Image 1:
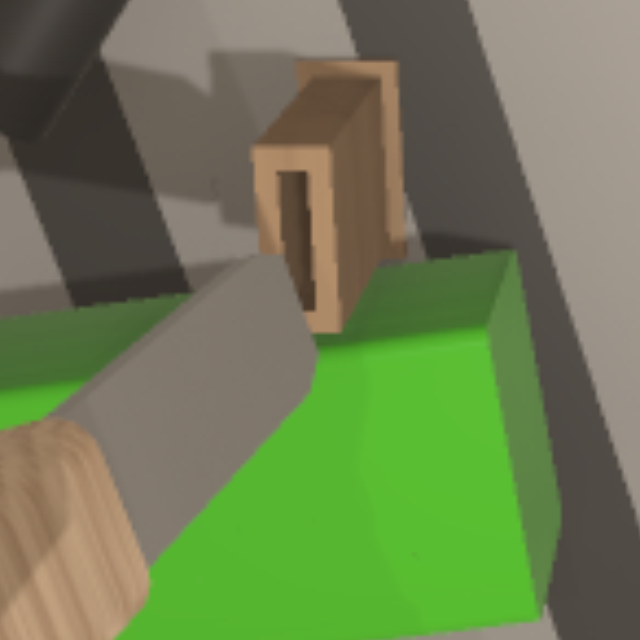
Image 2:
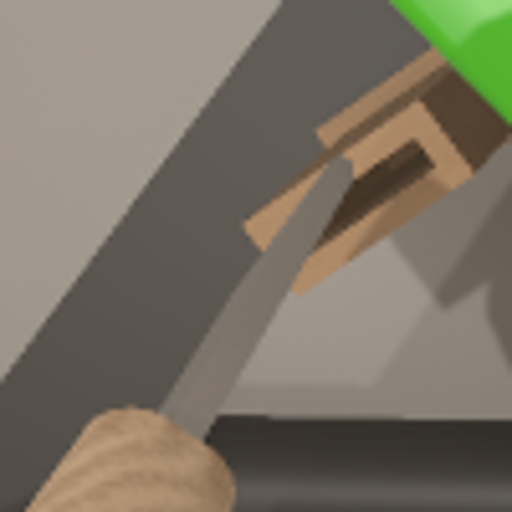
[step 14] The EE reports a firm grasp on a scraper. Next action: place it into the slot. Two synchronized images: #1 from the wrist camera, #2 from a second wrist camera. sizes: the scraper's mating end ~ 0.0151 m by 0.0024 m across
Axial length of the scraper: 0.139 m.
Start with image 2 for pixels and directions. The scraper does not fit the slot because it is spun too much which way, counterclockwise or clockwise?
counterclockwise
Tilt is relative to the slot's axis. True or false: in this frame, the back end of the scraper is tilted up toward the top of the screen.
False
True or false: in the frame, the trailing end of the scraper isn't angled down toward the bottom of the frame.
False
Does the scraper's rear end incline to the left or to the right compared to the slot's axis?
Right
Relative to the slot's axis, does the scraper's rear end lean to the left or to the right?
Right
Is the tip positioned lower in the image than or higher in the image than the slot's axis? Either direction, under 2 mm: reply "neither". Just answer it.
Higher
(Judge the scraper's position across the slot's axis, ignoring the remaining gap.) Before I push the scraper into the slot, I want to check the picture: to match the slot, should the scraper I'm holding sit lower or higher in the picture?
lower
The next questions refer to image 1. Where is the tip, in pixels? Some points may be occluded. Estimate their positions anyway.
(295, 305)
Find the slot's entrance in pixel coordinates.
(296, 241)
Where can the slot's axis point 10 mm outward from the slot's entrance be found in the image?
(280, 265)
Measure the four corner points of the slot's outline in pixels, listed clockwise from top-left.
(276, 169), (307, 169), (316, 311), (286, 311)
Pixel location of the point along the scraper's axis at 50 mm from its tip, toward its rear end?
(136, 457)
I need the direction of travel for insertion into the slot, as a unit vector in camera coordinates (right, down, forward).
[0.00, -0.34, 0.94]
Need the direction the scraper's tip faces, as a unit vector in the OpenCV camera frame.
[0.10, -0.32, 0.94]
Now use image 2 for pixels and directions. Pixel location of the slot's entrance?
(357, 199)
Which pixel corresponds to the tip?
(311, 205)
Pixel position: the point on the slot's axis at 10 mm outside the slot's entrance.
(332, 224)
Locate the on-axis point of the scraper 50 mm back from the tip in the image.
(177, 427)
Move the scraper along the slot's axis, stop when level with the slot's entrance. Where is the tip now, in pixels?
(357, 162)
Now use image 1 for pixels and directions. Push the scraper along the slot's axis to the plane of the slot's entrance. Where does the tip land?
(323, 261)
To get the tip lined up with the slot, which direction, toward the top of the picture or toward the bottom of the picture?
Up
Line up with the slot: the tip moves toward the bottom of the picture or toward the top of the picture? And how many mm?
Up, 2.2 mm
